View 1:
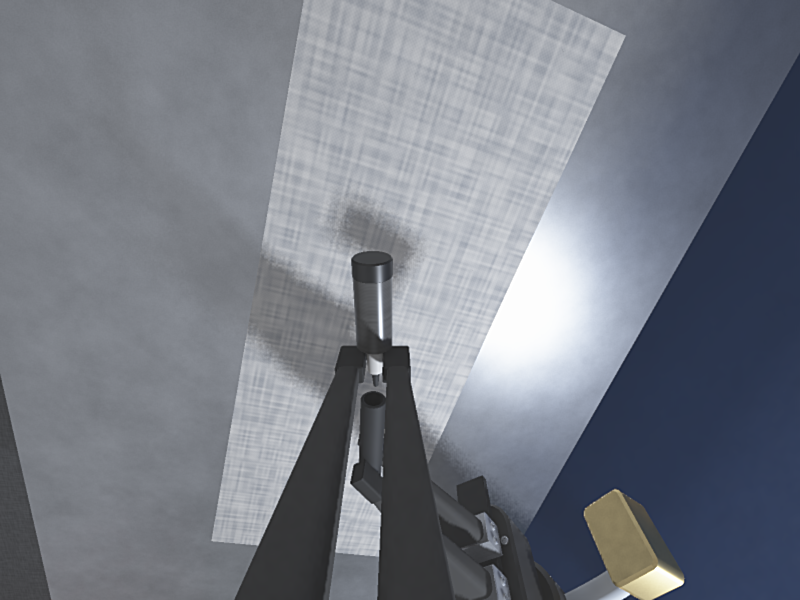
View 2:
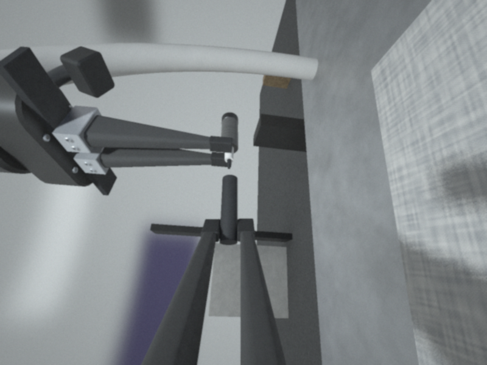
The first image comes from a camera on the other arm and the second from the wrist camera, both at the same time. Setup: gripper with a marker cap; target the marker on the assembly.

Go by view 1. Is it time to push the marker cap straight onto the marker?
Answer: Not yet. Swing the marker cap's tail end 4° to the right, pivoting on its leading end. Shift the marker cap 1.2 mm to the right and 1.0 mm toward the viewer. Then guide it straight on.
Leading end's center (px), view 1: [373, 399]
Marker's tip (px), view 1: [375, 385]
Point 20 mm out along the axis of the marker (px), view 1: [377, 420]
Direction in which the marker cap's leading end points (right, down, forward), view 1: [0.07, -0.90, -0.44]
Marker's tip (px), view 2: [229, 168]
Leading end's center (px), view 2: [230, 178]
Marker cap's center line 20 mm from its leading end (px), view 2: [229, 203]
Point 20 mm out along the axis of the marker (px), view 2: [228, 191]
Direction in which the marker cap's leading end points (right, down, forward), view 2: [-0.01, -0.85, 0.53]
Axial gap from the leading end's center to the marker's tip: 8.4 mm
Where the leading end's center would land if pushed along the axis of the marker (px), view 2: [230, 169]
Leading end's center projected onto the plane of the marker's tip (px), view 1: [372, 383]
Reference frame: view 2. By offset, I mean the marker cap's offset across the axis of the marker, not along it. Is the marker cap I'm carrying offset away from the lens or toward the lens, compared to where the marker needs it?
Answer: It's offset away from the lens.
